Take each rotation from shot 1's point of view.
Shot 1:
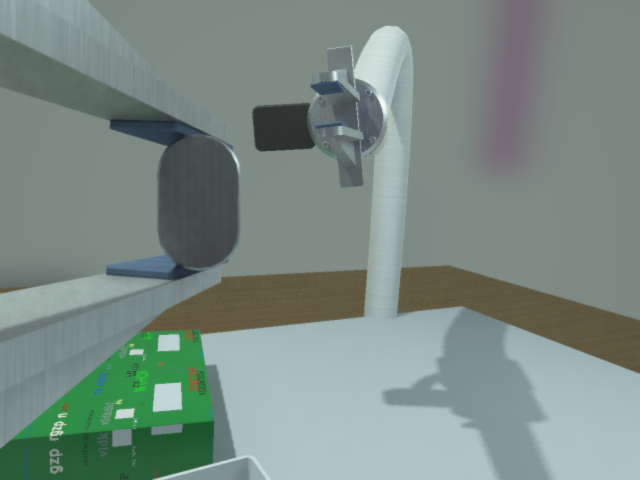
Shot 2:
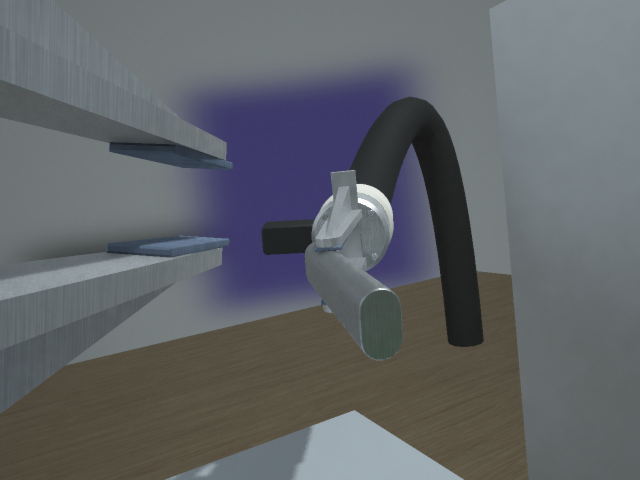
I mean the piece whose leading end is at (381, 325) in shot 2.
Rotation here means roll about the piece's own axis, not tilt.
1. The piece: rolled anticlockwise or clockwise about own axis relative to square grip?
anticlockwise
